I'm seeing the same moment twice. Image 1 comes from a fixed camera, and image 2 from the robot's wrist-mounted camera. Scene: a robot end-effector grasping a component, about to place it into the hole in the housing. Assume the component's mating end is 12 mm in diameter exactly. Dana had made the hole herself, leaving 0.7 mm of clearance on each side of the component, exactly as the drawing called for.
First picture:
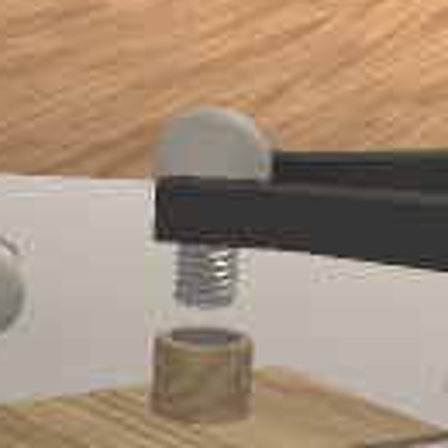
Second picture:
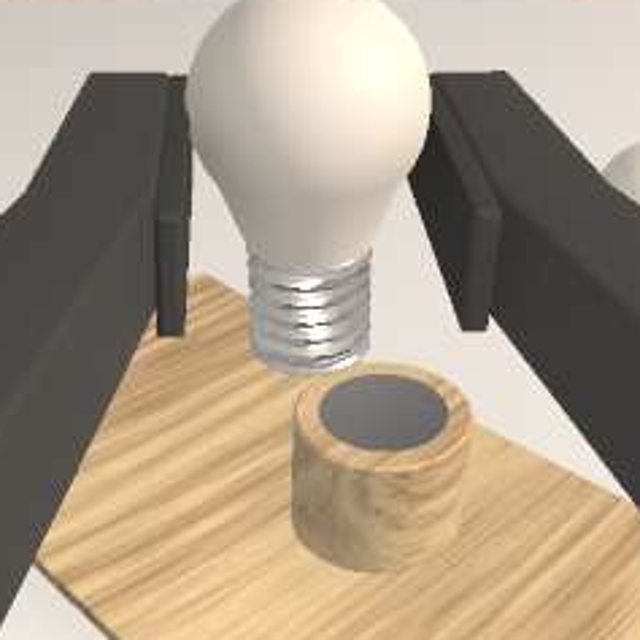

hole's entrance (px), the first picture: (204, 337)
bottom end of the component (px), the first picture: (205, 300)
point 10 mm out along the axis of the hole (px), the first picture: (206, 285)
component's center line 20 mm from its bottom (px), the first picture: (209, 195)
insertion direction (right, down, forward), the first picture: [-0.01, 0.96, 0.29]
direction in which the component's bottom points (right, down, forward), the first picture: [0.00, 0.95, 0.31]
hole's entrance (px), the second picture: (383, 411)
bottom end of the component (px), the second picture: (309, 344)
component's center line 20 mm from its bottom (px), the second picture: (308, 159)
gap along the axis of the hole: 9.1 mm
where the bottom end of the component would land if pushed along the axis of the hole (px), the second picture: (308, 417)
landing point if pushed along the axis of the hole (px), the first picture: (202, 347)
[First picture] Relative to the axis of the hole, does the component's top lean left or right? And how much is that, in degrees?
0°
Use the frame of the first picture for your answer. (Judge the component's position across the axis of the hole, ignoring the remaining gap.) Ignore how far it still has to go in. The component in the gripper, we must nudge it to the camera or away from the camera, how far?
Away from the camera, 7.9 mm.
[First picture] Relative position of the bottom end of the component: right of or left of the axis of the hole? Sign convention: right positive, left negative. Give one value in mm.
-0.2
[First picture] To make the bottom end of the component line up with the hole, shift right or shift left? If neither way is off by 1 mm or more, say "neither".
neither
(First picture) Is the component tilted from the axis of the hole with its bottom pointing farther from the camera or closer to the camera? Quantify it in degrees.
1° farther
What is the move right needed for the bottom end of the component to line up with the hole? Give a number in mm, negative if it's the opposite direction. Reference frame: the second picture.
7.7
